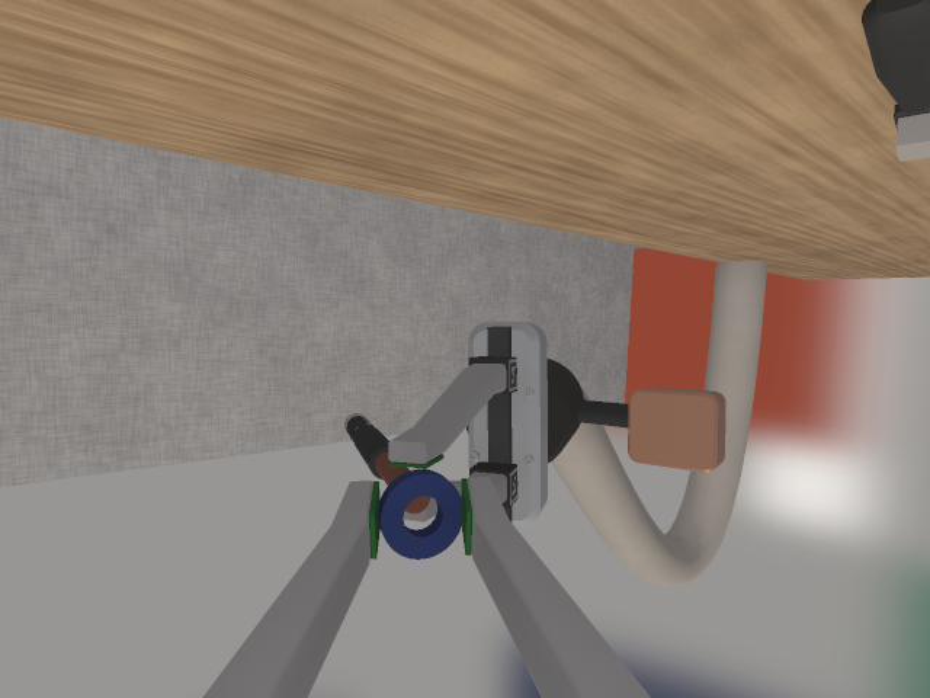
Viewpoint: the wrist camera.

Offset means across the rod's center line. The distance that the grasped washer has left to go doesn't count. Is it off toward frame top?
No
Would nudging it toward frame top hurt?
No
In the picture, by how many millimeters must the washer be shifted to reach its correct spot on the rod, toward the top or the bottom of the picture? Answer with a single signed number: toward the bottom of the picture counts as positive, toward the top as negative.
-2.2 mm
